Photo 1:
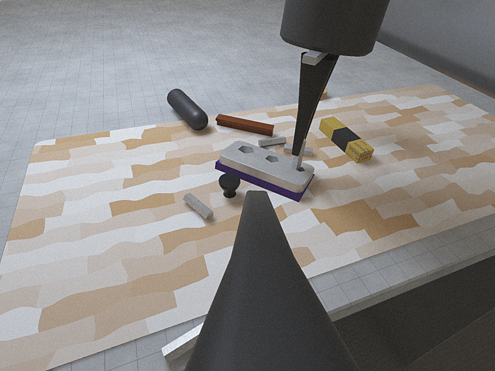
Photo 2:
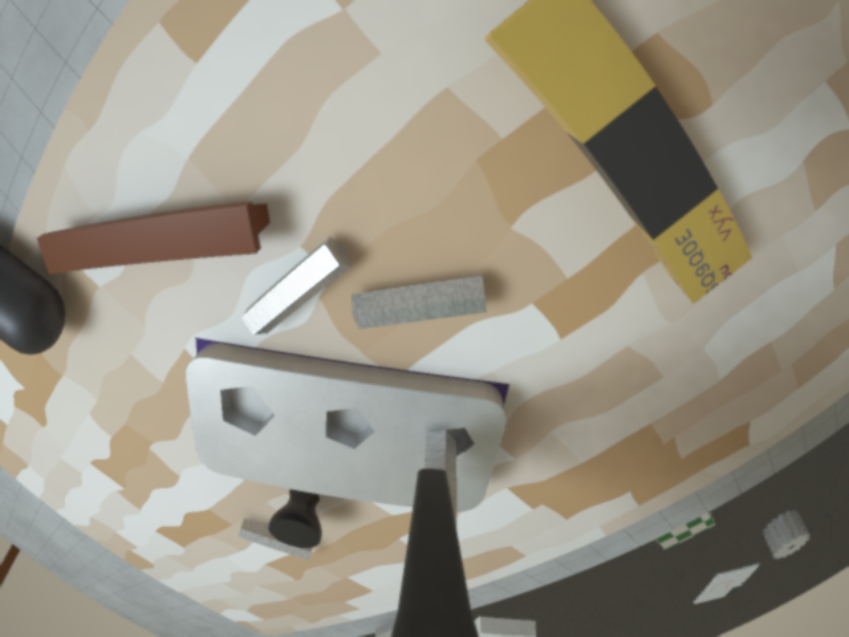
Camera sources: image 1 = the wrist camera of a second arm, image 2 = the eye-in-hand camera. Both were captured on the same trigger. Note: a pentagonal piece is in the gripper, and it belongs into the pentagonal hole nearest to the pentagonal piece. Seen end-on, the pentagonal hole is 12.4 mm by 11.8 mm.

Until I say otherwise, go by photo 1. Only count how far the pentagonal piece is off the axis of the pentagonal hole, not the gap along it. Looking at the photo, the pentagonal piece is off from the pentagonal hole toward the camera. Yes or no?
No

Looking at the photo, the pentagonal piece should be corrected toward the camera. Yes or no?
Yes

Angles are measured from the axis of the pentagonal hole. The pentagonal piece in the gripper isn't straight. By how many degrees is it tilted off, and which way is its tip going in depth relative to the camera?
8°, tip away from the camera

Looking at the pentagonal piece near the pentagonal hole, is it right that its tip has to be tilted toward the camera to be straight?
Yes

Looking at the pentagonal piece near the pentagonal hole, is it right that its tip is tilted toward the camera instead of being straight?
No

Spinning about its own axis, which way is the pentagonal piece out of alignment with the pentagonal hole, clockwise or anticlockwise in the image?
It's out anticlockwise.

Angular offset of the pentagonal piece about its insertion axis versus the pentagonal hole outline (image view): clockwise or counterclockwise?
counterclockwise

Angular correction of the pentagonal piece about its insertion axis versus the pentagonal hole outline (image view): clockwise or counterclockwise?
clockwise

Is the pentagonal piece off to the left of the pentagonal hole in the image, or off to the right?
It's off to the left.

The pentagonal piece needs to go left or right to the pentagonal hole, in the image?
Right

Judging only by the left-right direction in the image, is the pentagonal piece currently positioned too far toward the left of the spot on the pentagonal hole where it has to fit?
Yes
